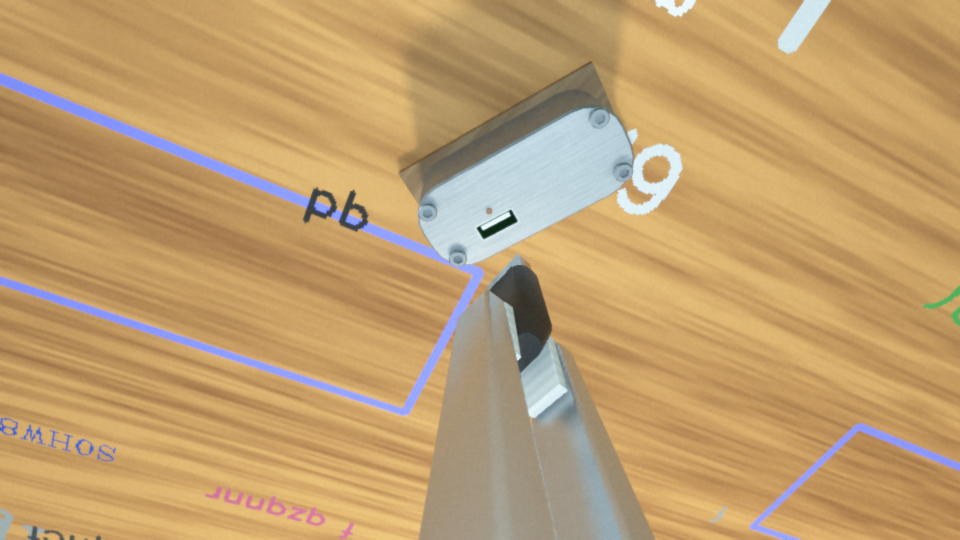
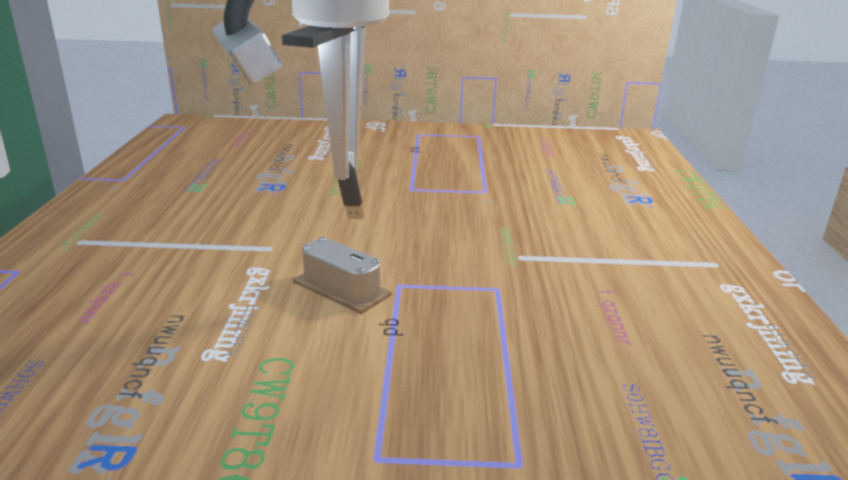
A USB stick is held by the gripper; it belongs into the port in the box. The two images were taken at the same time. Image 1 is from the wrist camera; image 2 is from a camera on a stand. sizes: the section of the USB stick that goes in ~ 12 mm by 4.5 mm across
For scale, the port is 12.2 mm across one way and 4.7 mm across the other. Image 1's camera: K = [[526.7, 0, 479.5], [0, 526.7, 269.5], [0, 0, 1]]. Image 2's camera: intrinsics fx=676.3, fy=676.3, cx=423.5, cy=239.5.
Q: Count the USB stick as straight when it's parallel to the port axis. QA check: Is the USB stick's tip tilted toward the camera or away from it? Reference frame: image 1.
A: The tip is tilted 11° away from the camera.
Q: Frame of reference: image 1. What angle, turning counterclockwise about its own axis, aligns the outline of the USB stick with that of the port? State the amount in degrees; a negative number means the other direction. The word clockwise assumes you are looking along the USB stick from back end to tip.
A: -19
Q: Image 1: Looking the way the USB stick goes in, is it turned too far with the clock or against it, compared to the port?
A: Against it
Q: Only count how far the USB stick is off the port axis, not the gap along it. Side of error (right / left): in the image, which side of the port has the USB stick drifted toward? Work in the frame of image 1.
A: Right
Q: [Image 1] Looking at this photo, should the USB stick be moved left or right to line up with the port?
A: It should be moved left.
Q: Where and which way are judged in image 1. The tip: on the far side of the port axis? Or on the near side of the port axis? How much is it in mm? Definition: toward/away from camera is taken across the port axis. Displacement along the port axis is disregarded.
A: far side, 0.6 mm
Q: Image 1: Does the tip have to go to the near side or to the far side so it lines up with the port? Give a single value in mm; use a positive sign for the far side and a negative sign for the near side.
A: -0.6
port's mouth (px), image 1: (497, 224)
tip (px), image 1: (508, 276)
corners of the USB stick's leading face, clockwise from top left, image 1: (517, 253), (530, 264), (498, 298), (485, 287)
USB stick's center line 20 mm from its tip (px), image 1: (511, 304)
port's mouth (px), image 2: (356, 257)
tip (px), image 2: (356, 217)
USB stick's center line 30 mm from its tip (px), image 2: (348, 182)
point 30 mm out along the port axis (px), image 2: (356, 221)
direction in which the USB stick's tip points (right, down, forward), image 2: [0.14, 0.82, 0.55]
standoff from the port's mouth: 32.4 mm
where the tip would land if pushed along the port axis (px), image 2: (357, 256)
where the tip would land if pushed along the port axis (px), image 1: (499, 225)
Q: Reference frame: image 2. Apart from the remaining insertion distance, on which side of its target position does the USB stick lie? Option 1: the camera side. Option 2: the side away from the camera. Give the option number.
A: 2
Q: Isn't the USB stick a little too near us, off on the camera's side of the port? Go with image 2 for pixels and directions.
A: No
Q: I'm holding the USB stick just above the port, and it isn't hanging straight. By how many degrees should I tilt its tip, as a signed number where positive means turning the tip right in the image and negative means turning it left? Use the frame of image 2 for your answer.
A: -10°
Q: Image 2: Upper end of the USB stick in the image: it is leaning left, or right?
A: left
